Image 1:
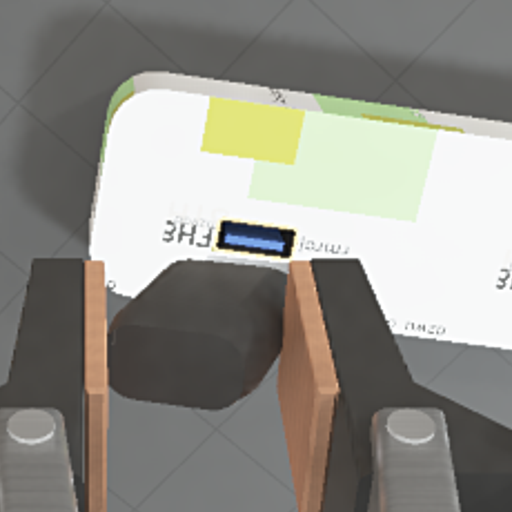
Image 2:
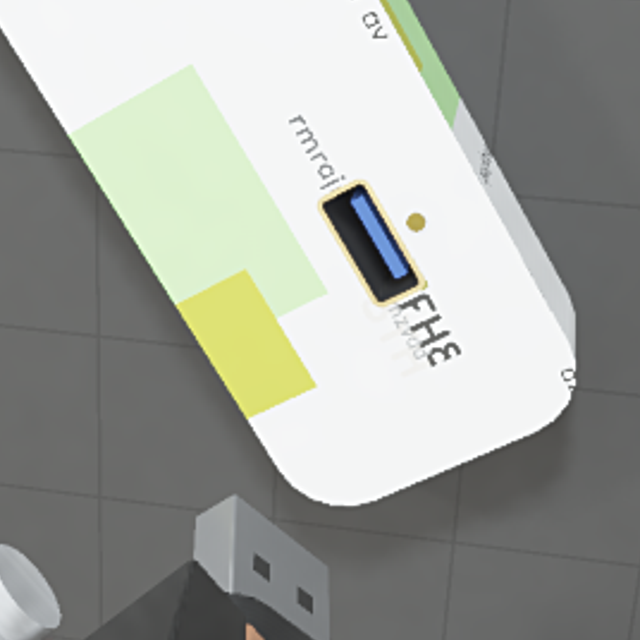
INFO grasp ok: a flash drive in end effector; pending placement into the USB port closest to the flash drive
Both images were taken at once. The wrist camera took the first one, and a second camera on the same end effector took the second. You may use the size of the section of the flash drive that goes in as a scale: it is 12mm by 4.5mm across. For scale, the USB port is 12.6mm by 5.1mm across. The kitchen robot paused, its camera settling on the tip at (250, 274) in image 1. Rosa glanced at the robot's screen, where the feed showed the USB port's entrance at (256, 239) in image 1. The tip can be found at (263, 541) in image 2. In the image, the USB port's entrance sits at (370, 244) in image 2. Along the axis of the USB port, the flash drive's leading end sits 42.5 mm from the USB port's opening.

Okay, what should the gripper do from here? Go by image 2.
Tilt the flash drive's rear end 14 degrees left and 14 degrees closer to the camera, pivoting on its tip. Twist it 8 degrees clockwise, as seen from its rear end. Shift the flash drive 0.6 mm right and 11.4 mm closer to the camera. Then slide it straight in.
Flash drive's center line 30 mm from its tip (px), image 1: (191, 343)
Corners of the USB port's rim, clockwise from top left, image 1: (221, 219), (296, 229), (290, 259), (215, 248)
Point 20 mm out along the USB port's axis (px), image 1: (270, 282)
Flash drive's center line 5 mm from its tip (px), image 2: (262, 588)
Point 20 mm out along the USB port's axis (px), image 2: (345, 319)
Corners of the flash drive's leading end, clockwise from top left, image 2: (194, 515), (235, 491), (330, 566), (289, 588)
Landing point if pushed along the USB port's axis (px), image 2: (333, 336)
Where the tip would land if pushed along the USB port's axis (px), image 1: (221, 182)
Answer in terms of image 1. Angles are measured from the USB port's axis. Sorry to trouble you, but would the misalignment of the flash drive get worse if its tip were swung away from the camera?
Yes
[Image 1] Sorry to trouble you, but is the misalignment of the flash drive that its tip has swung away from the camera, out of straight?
Yes
